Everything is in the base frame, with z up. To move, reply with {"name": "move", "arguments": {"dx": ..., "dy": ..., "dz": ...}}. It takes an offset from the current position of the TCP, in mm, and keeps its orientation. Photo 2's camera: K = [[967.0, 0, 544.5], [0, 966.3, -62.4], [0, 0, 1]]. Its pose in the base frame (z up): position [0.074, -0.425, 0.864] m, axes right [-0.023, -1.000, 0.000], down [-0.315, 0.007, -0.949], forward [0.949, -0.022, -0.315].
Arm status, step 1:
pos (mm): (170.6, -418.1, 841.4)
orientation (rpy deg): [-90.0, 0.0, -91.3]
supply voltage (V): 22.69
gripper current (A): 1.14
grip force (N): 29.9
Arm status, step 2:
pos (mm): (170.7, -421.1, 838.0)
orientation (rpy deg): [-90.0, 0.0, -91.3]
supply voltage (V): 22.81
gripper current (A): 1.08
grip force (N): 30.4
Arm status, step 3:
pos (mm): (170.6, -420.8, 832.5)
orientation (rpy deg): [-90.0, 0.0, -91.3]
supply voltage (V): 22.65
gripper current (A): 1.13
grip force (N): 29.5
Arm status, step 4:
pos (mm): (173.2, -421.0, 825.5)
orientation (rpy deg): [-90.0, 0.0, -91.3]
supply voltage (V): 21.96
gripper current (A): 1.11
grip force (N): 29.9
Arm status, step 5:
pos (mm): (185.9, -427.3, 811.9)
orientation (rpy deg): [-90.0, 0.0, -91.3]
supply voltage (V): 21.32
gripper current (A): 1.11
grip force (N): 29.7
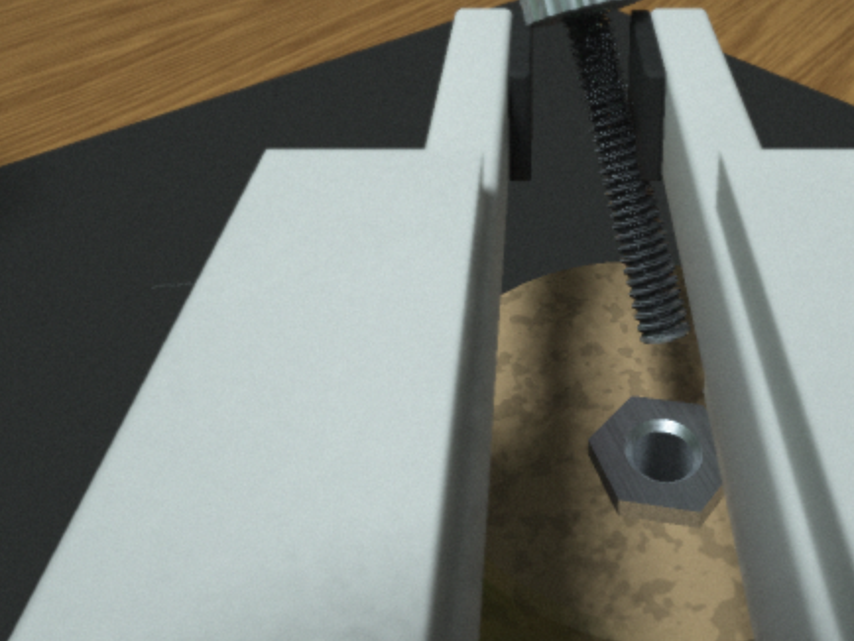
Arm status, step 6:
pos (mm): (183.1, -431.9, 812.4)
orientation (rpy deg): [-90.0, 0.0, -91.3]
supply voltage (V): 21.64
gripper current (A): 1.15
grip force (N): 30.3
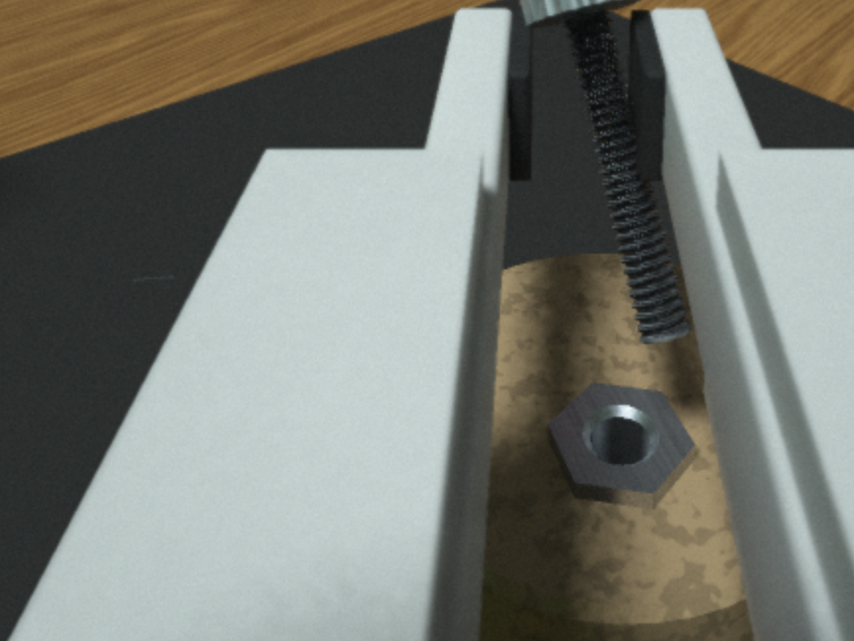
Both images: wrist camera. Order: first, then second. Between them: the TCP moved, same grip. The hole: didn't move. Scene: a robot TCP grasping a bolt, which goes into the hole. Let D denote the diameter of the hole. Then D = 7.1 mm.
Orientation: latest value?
[-90.0, 0.0, -91.3]
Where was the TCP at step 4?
(173.2, -421.0, 825.5)
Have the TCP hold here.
{"name": "move", "arguments": {"dx": 0.0, "dy": 0.0, "dz": 0.0}}
